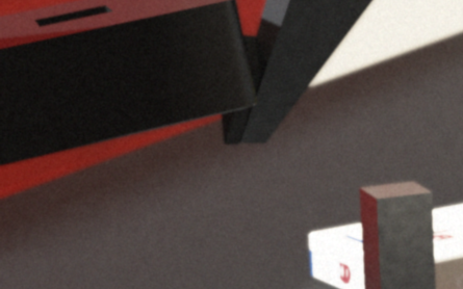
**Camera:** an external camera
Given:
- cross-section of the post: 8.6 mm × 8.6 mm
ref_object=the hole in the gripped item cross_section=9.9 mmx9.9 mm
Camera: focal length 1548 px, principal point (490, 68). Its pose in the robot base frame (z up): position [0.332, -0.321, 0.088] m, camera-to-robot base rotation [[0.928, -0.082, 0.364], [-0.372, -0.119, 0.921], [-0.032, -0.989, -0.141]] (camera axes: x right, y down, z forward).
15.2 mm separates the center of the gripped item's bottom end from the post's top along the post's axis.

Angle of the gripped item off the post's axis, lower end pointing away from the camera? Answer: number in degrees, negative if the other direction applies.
2
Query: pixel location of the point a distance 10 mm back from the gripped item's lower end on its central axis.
(80, 47)
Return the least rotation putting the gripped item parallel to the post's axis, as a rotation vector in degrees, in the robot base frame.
[0, 8, 0]
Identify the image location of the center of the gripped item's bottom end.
(96, 116)
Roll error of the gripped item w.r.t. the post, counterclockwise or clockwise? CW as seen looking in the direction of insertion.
Clockwise
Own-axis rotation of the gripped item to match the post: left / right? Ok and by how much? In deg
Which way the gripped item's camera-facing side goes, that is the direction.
2° right
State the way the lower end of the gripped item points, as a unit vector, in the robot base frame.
[0.15, 0.00, -0.99]
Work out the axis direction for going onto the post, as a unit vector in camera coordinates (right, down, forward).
[0.03, 0.99, 0.14]
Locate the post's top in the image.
(395, 189)
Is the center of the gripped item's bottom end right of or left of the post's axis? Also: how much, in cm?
4.21 cm left
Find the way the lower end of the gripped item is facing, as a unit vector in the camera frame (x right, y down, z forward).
[0.17, 0.97, 0.19]
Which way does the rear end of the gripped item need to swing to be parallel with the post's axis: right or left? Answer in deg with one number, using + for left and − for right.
-8
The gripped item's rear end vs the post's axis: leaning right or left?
Left
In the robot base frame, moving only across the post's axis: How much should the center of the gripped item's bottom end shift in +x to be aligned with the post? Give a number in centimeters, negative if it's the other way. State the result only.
4.31
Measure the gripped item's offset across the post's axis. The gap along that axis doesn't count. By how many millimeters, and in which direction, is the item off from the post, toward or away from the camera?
9.4 mm toward the camera
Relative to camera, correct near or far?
Far
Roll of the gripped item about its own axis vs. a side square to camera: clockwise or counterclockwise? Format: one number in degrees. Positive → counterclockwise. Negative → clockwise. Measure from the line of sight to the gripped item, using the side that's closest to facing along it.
4
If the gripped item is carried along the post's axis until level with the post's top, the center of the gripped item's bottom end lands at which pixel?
(103, 223)
